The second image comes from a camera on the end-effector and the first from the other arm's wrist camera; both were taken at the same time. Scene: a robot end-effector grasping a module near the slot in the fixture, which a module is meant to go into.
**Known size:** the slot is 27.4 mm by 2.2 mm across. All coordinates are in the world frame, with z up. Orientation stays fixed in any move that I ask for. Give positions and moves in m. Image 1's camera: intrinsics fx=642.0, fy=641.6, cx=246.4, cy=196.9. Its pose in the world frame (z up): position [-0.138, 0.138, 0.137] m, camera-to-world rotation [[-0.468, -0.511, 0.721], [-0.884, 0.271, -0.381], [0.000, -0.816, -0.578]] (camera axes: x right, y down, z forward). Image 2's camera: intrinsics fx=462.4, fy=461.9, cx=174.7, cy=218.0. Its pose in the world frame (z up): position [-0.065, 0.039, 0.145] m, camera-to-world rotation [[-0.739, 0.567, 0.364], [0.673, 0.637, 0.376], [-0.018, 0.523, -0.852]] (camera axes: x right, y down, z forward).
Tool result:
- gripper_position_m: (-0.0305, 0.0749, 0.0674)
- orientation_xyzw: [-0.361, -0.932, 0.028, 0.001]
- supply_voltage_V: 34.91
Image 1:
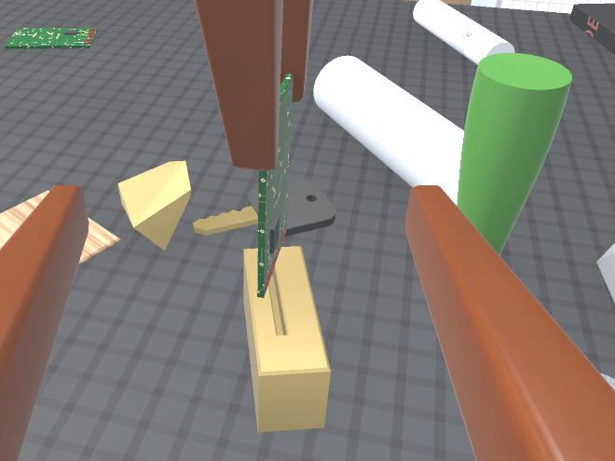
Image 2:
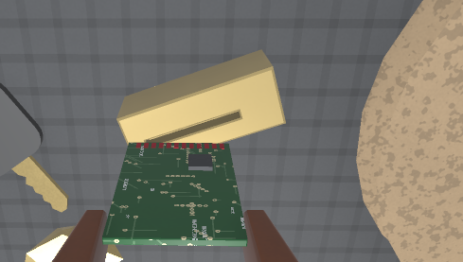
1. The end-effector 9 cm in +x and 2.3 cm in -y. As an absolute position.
(0.0595, 0.0519, 0.0674)
